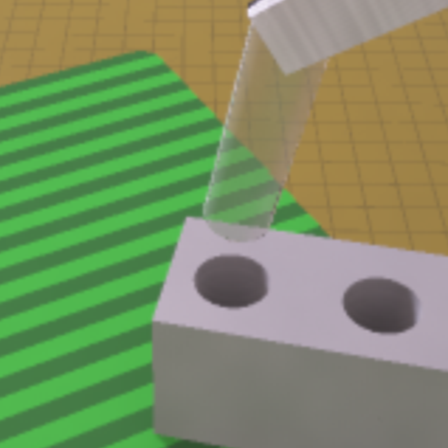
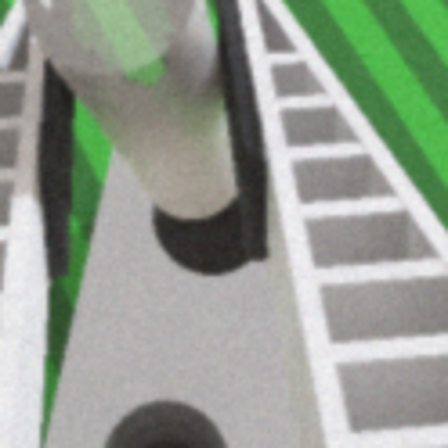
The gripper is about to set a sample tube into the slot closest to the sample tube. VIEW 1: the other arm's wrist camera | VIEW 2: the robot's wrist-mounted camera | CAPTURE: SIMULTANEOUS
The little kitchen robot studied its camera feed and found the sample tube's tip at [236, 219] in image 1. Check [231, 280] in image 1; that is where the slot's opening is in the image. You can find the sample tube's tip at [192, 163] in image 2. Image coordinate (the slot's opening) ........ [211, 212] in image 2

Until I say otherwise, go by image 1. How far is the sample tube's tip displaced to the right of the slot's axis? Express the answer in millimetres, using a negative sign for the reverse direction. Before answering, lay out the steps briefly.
Leading end at [236, 219], slot at [231, 280]
Gap along the axis ≈ 22.9 mm
Pushed straight in, it lands at [229, 289]
Its miss has a component of 1.3 px to the left
Scale that way ≈ 3.91 px/mm
Offset = 1.3 / 3.91 = 0.3 mm
So: -0.3
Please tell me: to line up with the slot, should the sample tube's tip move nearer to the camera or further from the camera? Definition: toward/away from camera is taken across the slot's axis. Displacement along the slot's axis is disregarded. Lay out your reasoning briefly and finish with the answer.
Image 1: leading end at [236, 219], slot at [231, 280]
Image 2: leading end at [192, 163], slot at [211, 212]
Let g be the gap along the axis, d the offset away from image 1's camera, and s the offset to the right in image 1
s ≈ -0.3 mm
In image 1 it looks 14.3 mm out along the axis: 0.72 g + 0.69 d = 14.3
In image 2 it looks -3.3 mm across the axis (right is positive): 1.0 d = -3.3
Solving: g = 23.0 mm, d = -3.3 mm
So: further
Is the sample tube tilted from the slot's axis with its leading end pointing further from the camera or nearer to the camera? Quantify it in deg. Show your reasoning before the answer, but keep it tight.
If it were straight, the sample tube would be seen about 50° from end-on
It's seen about 46° from end-on
Its top leans 50 - 46 = 4° nearer to the camera, so its leading end points further from the camera
So: 4° further
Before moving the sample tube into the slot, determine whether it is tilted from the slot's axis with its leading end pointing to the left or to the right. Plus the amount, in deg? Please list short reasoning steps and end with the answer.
Leading end at [236, 219]
30 mm back along its center line: [267, 115]
If it were straight, that would be at [246, 105]
The difference has a component of 21.8 px to the right
At about 4.88 px/mm, that's 21.8 / 4.88 = 4.5 mm
Its top leans asin(4.5 / 30) = 9° that way, so its leading end points to the left
So: 9° left
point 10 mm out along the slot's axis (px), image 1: [234, 251]
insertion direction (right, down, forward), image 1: [0.00, 0.63, 0.78]
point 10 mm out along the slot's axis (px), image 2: [212, 193]
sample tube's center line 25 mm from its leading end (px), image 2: [177, 130]
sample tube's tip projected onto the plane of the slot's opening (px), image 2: [191, 208]
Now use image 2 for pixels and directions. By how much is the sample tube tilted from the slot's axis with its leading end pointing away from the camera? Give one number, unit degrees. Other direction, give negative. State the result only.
8
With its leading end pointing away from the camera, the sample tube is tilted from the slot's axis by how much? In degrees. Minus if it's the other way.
8
